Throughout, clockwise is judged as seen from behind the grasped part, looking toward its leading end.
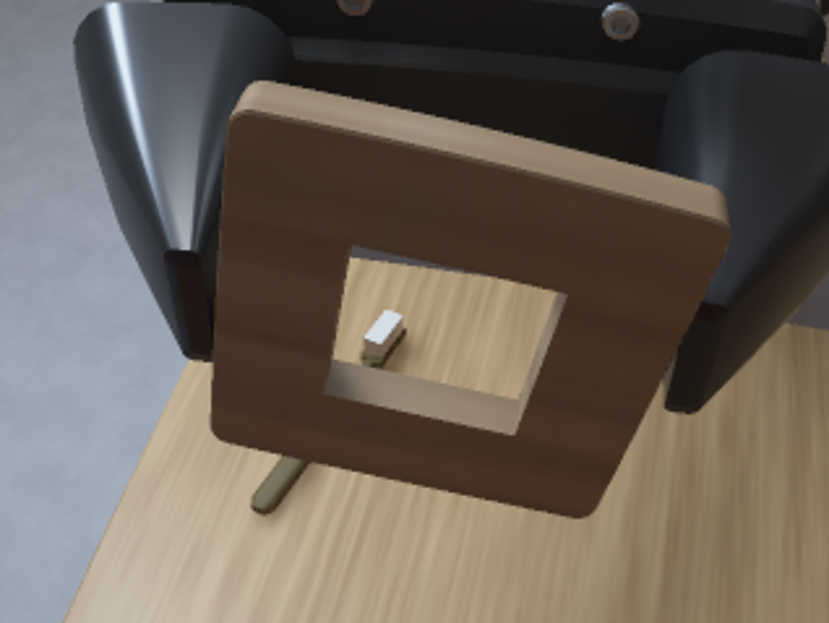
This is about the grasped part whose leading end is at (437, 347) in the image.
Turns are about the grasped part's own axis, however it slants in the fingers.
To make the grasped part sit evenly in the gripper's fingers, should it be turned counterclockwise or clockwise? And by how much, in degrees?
Clockwise, 9 degrees
